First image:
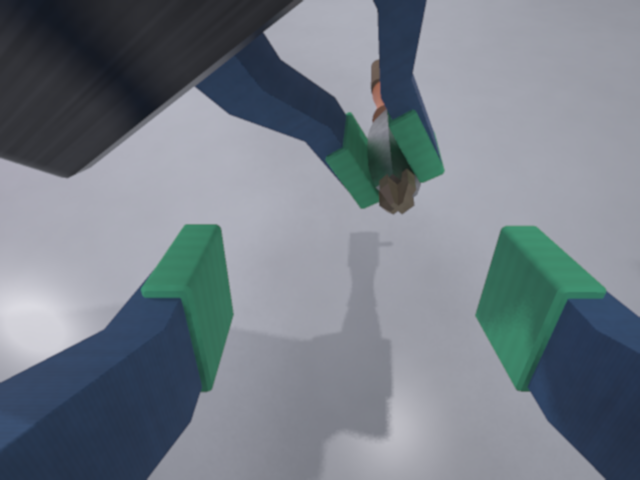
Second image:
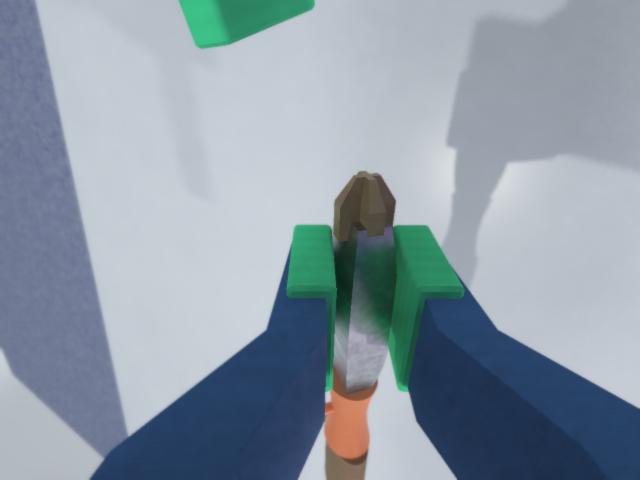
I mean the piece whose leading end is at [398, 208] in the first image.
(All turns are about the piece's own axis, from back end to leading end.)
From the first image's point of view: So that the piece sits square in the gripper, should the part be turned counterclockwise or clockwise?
Clockwise

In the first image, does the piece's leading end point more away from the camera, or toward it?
Toward
